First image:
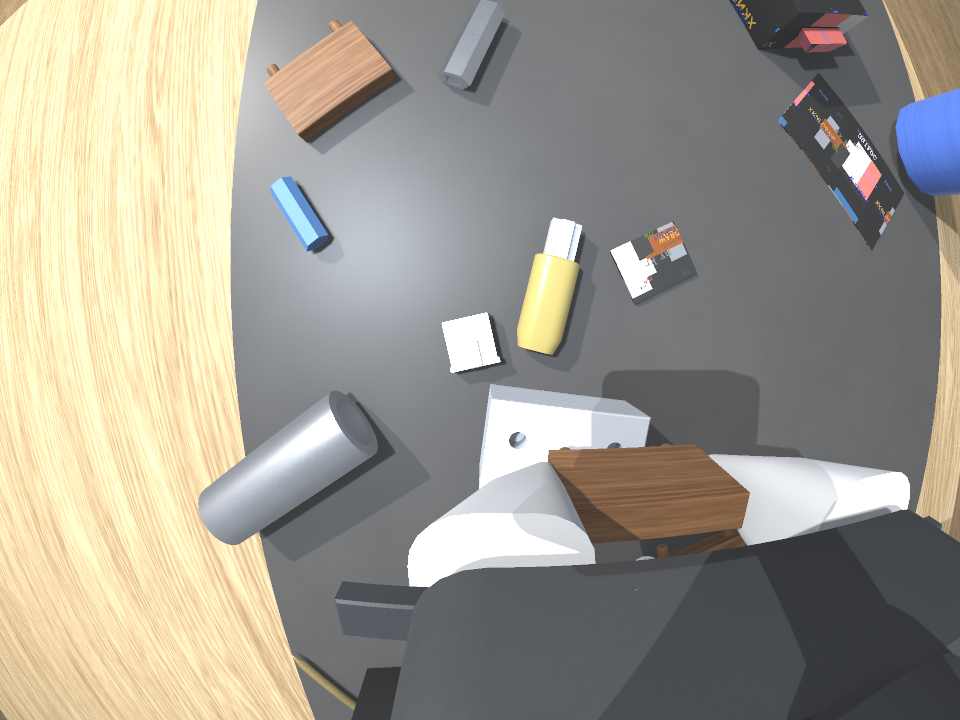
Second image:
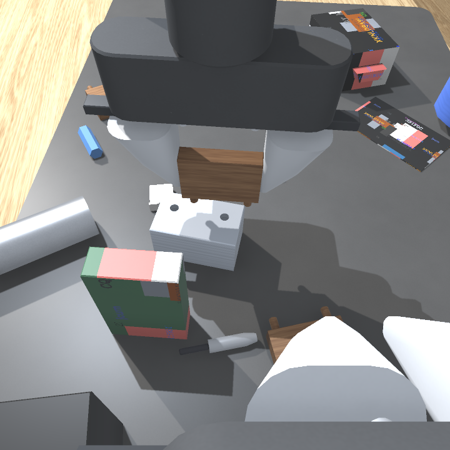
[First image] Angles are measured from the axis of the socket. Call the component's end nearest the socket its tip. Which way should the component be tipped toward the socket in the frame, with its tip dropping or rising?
dropping

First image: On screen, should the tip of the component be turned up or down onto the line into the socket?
down

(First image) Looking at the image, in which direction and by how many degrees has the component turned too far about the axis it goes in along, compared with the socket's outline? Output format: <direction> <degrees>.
counterclockwise 7

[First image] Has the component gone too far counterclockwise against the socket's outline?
Yes

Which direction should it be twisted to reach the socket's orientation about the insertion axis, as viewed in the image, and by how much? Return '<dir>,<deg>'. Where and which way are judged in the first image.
clockwise,7

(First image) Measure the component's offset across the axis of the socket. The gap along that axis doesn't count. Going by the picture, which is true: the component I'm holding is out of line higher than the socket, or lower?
higher

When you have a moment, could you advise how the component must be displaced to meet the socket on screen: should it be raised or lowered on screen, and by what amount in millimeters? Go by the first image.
Lowered, 1 mm

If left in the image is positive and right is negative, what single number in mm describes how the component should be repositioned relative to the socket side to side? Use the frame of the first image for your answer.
+14 mm

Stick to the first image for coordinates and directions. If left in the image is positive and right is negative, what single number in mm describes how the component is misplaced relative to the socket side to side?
-14 mm
